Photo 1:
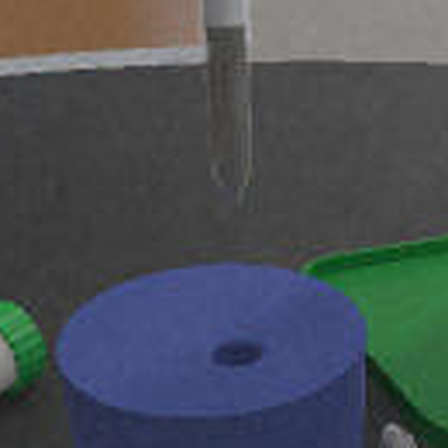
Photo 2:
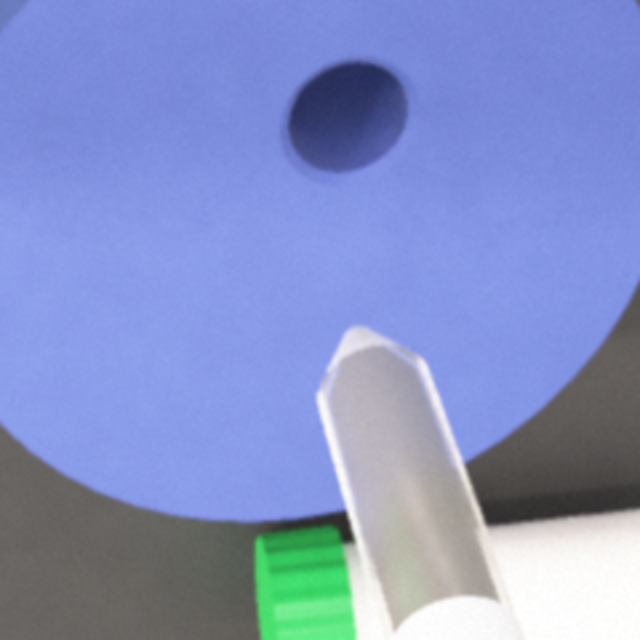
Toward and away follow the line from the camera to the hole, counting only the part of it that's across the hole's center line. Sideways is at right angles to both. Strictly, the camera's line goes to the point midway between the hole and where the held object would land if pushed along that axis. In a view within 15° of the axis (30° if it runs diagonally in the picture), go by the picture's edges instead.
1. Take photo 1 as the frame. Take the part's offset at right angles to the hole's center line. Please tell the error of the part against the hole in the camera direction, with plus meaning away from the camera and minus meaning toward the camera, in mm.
+7.1 mm
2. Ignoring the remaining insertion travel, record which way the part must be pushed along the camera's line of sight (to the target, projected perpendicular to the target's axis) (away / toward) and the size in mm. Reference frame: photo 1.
Toward, 7.1 mm
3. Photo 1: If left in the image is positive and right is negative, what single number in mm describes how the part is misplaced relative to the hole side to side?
-1.4 mm
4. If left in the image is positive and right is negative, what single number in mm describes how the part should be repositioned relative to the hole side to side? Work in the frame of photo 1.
+1.4 mm
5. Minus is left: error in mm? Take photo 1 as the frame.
1.4 mm
